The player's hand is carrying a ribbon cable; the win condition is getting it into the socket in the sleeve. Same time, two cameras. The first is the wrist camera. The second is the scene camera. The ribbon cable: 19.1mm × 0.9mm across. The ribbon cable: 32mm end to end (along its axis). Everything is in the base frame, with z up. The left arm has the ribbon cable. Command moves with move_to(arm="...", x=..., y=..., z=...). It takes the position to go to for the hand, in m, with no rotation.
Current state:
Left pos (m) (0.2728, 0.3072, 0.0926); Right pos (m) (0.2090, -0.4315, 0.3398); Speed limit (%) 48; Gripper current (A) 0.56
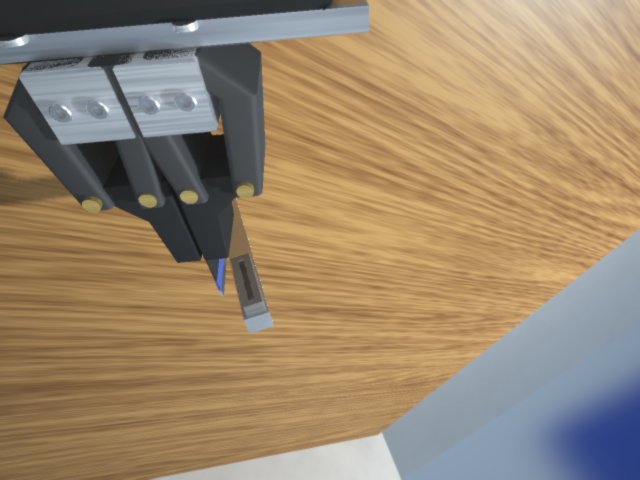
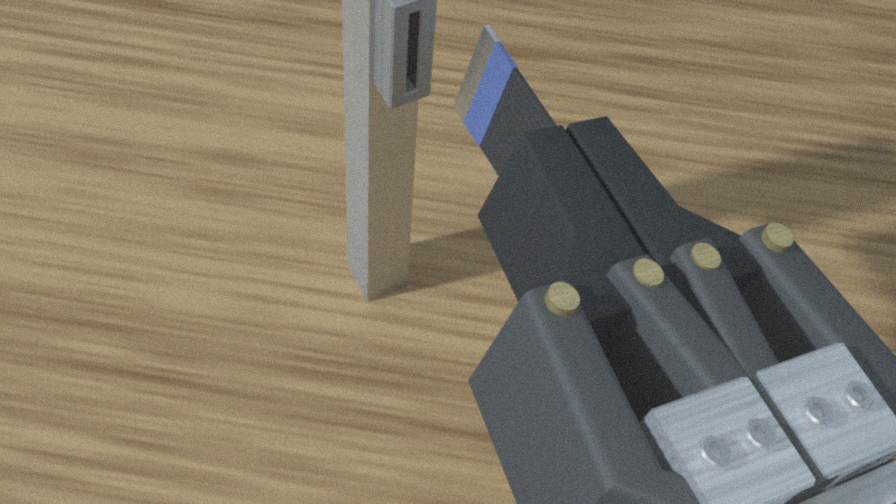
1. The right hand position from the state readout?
(0.2090, -0.4315, 0.3398)

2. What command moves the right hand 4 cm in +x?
move_to(arm="right", x=0.2490, y=-0.4315, z=0.3398)

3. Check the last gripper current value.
0.56 A
